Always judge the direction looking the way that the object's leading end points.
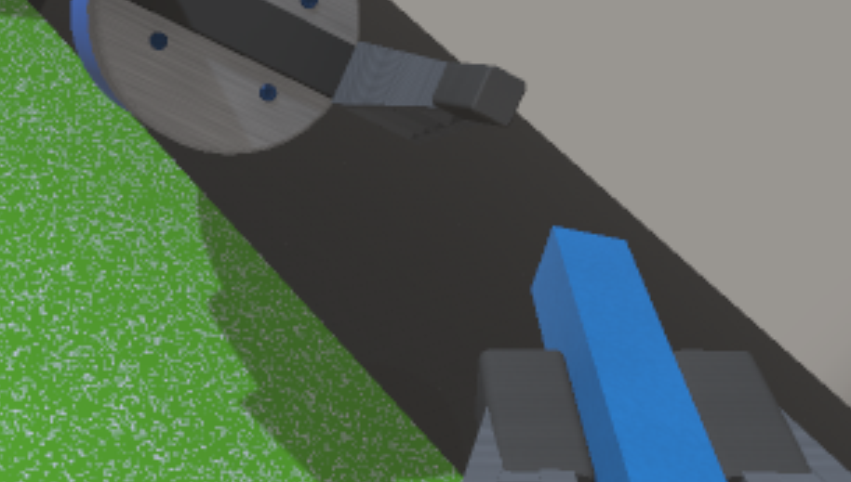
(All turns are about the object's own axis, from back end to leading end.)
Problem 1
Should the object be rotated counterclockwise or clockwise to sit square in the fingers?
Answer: counterclockwise
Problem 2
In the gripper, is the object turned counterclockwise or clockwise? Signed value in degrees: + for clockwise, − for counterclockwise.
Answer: 12
